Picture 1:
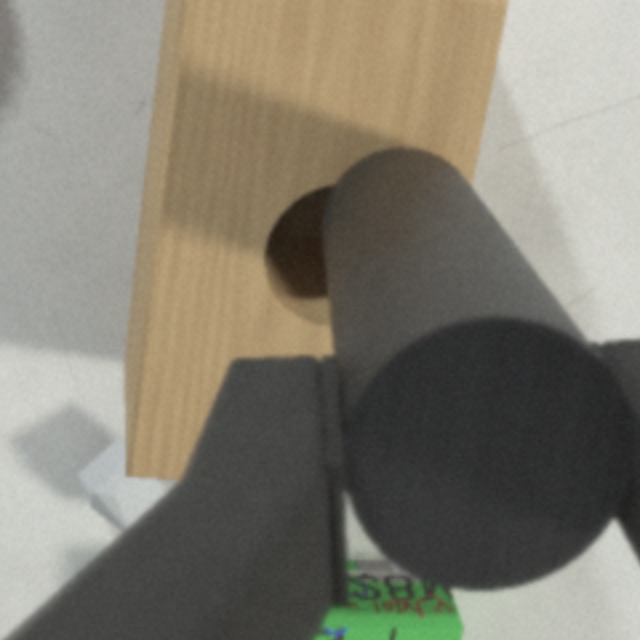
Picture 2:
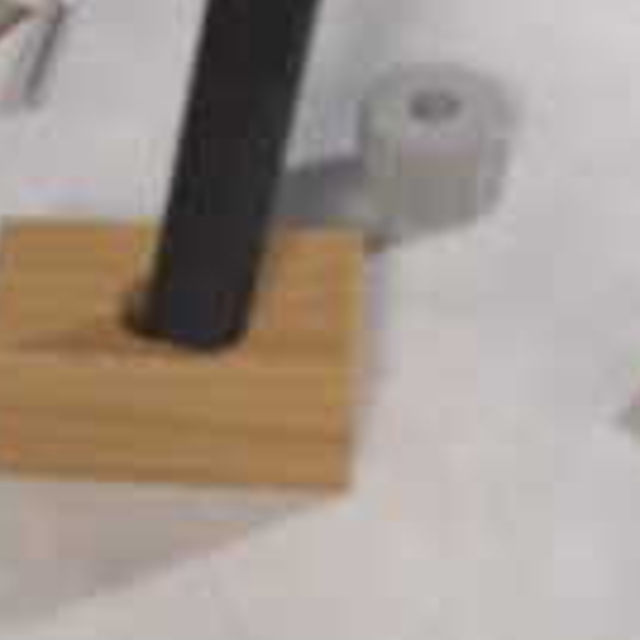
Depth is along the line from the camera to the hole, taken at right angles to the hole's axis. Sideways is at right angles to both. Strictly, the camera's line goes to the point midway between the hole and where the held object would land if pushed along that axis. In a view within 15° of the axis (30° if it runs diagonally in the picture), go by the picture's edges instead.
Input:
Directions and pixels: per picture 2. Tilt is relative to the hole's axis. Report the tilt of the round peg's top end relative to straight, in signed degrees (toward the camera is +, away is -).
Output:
-7.1°

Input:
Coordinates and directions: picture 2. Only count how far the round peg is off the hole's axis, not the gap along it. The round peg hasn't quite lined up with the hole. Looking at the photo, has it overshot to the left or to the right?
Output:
It has overshot to the right.

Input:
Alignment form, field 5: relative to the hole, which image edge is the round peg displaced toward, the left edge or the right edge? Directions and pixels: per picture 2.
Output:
Right edge

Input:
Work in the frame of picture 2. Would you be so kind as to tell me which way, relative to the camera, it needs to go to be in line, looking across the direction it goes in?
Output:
Away from the camera

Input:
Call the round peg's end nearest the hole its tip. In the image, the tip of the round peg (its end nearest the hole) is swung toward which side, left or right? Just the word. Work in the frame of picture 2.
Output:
left

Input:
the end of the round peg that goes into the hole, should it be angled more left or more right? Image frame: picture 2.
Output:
right

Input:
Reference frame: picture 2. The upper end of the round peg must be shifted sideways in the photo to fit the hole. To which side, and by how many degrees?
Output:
Left, 12.1°
